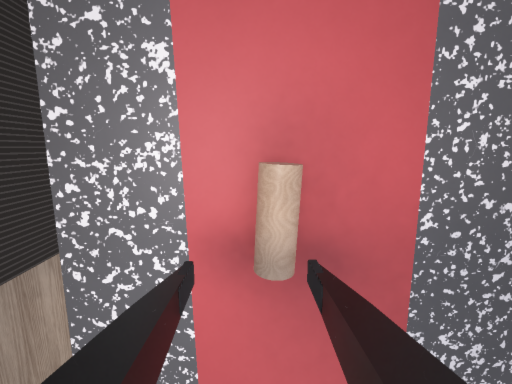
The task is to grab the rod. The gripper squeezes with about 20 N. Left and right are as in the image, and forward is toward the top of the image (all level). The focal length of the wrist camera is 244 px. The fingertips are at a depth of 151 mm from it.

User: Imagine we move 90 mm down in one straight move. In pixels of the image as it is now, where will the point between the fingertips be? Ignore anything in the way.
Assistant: (250, 225)

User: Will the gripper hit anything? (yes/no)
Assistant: yes
